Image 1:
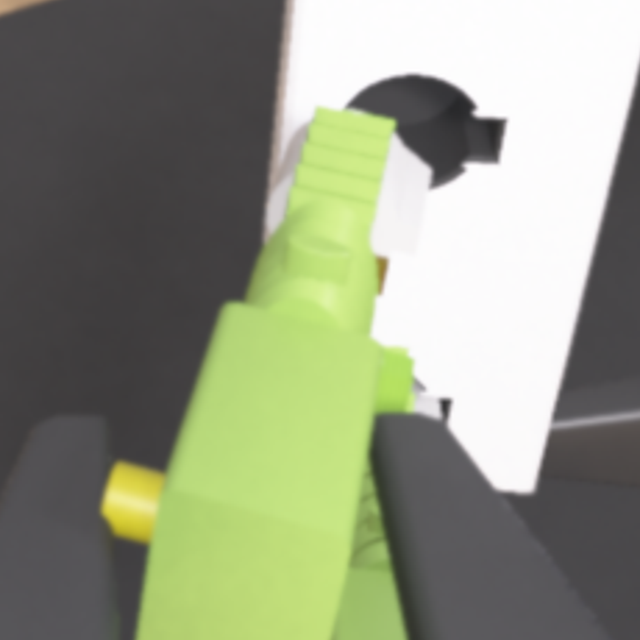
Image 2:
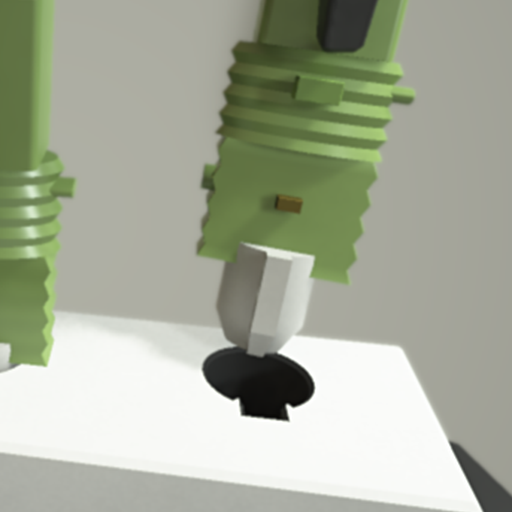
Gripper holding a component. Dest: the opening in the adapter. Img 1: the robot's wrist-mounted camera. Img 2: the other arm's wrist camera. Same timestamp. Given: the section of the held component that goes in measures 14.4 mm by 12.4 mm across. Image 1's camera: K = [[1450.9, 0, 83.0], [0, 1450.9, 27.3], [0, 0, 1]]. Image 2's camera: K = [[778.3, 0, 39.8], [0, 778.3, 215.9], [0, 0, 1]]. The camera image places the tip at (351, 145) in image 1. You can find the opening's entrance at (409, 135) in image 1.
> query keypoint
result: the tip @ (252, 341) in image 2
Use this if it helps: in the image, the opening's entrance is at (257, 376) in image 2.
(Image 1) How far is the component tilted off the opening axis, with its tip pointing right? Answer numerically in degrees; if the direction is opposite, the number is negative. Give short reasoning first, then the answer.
Tip at (351, 145)
50 mm back along its center line: (269, 477)
If it were straight, that would be at (382, 539)
The difference has a component of 103.8 px left
At about 13.7 px/mm, that's 103.8 / 13.7 = 7.6 mm
Its back end leans asin(7.6 / 50) = 9° that way, so its tip points right
So: 9
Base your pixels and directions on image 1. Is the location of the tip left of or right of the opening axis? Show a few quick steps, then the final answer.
Tip at (351, 145), opening at (409, 135)
Gap along the axis ≈ 2.0 mm
Pushed straight in, it lands at (350, 134)
Its miss has a component of 58.7 px left
Scale that way ≈ 9.79 px/mm
Offset = 58.7 / 9.79 = 6.0 mm
So: left
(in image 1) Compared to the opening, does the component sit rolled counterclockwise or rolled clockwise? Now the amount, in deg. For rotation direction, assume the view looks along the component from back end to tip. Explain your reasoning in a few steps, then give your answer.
Across its tip, its midline runs from (305, 135) to (397, 155)
Matched to the opening, that would run from (305, 137) to (397, 152)
So it's rolled about 4° clockwise
So: clockwise, 4°
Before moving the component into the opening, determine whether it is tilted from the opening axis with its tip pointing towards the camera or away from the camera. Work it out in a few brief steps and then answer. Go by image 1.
Tip at (351, 145)
50 mm back along its center line: (269, 477)
If it were straight, that would be at (382, 539)
The difference has a component of 57.0 px towards the camera
At about 9.47 px/mm, that's 57.0 / 9.47 = 6.0 mm
Its back end leans asin(6.0 / 50) = 7° that way, so its tip points away from the camera
So: away
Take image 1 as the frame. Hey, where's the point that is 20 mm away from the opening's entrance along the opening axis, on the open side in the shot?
(426, 260)
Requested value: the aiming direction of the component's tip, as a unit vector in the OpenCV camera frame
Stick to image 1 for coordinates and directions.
[0.28, -0.42, 0.86]
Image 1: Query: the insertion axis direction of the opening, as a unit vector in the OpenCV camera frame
[0.11, -0.51, 0.85]
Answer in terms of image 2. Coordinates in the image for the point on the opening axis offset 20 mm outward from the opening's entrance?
(279, 246)
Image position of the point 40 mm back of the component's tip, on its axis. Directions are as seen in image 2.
(314, 64)
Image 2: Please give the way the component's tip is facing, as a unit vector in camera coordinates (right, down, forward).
[-0.14, 0.96, 0.24]
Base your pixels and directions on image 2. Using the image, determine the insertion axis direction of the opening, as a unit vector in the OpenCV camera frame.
[-0.03, 0.92, 0.39]
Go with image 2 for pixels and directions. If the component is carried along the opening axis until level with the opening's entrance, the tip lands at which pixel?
(250, 352)
